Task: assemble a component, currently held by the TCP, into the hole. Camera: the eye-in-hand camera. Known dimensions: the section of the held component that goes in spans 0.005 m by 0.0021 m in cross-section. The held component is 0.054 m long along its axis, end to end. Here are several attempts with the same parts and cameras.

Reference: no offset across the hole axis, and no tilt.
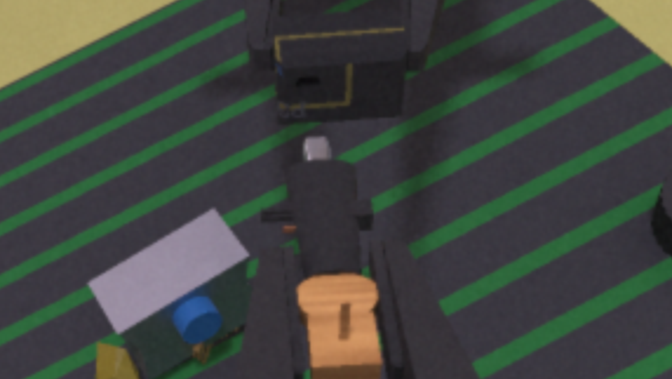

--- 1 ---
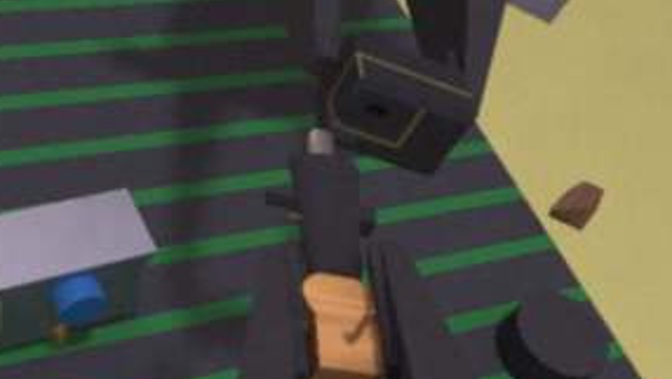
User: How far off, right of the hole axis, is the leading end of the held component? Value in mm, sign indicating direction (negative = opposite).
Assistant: -11
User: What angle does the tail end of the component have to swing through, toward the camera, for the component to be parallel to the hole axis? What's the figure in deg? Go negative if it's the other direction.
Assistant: 3
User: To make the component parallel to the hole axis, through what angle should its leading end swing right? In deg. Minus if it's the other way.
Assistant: -2

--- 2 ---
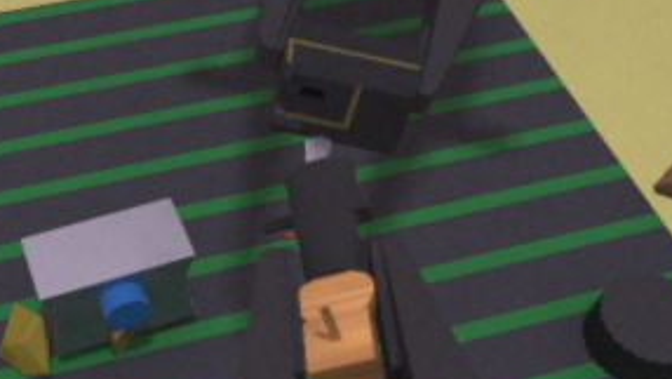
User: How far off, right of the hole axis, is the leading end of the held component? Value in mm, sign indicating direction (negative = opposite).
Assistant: 1
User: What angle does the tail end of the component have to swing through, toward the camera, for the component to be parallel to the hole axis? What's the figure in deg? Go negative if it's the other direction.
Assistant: 1
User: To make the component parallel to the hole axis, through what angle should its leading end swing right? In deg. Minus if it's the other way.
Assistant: 7

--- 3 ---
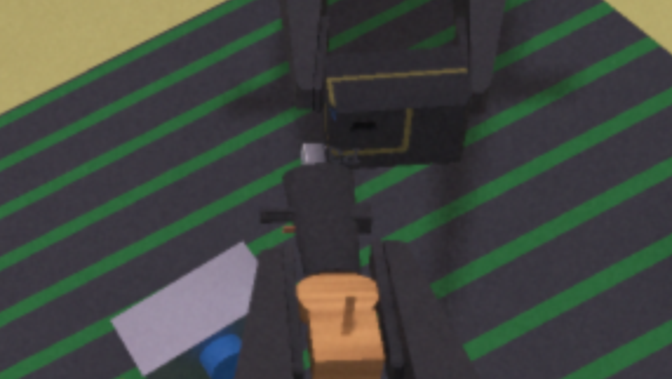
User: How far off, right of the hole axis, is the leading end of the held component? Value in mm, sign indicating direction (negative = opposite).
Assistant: -10
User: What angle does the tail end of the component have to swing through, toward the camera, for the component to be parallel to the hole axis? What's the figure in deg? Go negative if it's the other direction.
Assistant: -2
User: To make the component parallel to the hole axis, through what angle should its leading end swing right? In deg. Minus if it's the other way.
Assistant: 1

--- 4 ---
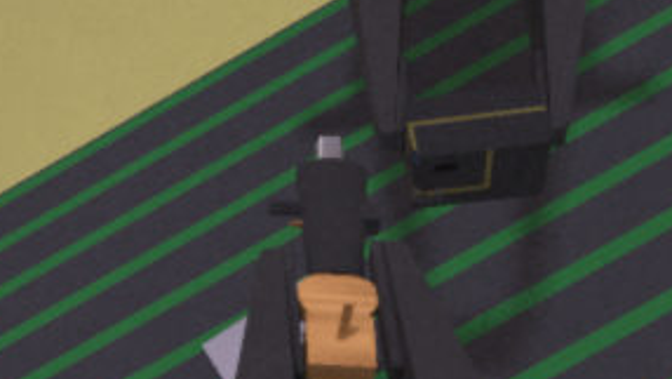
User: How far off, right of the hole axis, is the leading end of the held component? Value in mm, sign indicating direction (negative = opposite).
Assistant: -20
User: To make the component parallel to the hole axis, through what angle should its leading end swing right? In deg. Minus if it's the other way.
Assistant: -2

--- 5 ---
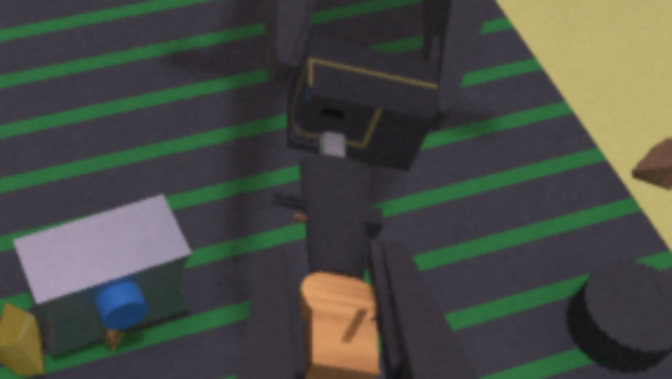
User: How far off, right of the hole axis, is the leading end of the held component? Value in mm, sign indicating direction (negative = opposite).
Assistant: 0
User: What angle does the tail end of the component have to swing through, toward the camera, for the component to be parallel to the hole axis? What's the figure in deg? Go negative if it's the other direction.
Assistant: 0
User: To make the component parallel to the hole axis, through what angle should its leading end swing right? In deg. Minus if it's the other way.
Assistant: 0

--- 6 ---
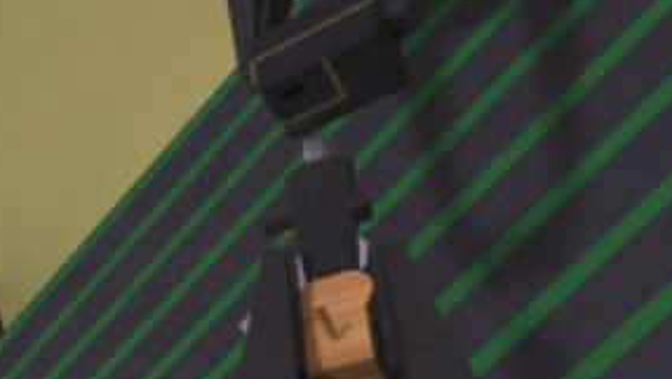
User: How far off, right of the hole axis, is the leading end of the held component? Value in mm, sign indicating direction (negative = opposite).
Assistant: 3
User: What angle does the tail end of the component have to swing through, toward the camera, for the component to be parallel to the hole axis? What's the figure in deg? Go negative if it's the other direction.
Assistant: 0
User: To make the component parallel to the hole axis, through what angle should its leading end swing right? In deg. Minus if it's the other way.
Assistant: 0

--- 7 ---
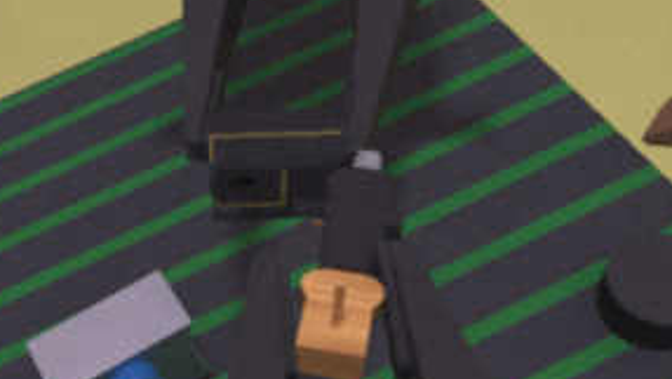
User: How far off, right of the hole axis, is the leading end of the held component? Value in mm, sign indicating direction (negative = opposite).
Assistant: 25
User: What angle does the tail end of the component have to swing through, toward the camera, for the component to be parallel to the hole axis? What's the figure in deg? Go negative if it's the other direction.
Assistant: -7
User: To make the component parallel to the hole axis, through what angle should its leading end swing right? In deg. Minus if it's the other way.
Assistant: -13
